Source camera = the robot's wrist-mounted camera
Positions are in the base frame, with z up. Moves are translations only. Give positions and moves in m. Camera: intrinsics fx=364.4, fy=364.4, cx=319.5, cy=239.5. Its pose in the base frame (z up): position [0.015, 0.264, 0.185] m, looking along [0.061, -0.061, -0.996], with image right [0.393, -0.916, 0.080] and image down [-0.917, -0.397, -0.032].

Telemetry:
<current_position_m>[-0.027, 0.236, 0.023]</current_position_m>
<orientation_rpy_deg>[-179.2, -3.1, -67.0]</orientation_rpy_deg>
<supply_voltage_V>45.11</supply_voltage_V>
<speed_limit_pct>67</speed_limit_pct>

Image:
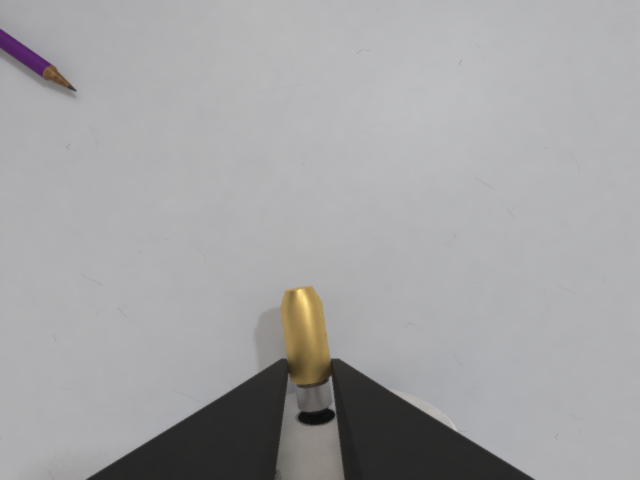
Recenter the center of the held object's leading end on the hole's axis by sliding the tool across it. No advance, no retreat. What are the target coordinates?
[-0.027, 0.236, 0.028]

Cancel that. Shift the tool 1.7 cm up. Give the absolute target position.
[-0.027, 0.236, 0.040]
